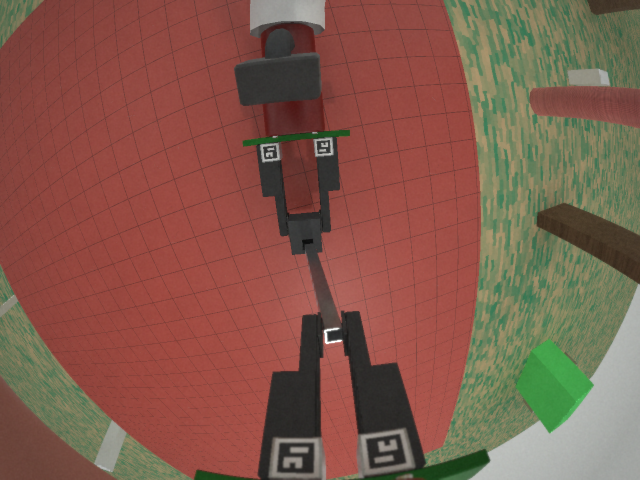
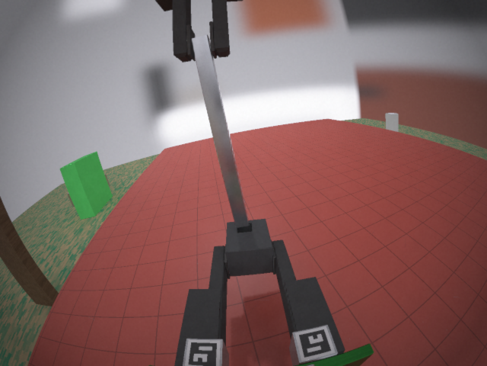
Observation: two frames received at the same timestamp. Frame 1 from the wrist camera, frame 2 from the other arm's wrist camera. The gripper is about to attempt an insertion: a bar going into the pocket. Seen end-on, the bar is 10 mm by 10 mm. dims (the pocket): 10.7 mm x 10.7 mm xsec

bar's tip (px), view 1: (309, 248)
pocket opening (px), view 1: (307, 244)
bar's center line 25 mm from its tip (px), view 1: (312, 258)
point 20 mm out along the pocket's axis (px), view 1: (307, 253)
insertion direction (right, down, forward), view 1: [-0.03, -0.37, 0.93]
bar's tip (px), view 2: (242, 222)
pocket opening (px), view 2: (244, 227)
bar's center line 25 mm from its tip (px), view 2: (235, 194)
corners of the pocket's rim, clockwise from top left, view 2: (237, 224), (251, 222), (252, 231), (237, 232)
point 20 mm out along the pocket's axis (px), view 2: (242, 204)
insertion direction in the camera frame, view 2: [0.09, 0.92, 0.38]
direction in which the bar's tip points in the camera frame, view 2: [0.19, 0.89, 0.41]
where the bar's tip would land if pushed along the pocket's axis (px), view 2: (242, 225)
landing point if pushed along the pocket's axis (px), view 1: (309, 247)
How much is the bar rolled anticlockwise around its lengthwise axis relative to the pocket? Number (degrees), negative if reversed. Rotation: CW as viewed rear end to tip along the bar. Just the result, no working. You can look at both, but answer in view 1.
0
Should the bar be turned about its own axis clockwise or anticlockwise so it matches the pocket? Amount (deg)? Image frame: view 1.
0°
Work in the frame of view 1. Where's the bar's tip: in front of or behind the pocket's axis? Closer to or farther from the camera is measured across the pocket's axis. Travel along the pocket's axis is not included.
behind
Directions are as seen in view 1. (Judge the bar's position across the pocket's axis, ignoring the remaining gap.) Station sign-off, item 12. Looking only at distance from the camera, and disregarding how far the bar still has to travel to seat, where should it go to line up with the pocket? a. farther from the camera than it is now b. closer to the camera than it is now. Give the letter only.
b
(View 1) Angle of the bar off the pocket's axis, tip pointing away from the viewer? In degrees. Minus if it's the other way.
2
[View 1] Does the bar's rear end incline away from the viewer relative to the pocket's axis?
no
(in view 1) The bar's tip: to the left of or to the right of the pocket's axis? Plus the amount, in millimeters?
1.9 mm right
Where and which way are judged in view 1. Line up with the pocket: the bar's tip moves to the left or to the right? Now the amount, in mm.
1.9 mm left
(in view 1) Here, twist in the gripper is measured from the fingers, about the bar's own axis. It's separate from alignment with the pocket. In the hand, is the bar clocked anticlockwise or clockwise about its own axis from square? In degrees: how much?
0°
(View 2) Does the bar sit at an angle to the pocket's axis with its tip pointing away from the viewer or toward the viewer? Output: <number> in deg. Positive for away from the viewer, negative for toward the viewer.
1
